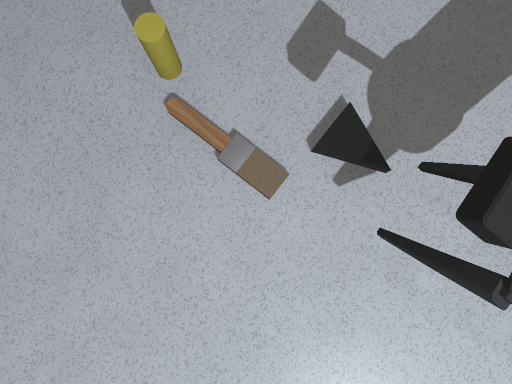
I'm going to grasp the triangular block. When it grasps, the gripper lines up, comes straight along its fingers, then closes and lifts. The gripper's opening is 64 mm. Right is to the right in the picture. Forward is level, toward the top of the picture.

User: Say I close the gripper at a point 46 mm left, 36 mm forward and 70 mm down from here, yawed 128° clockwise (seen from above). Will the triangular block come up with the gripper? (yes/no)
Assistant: no
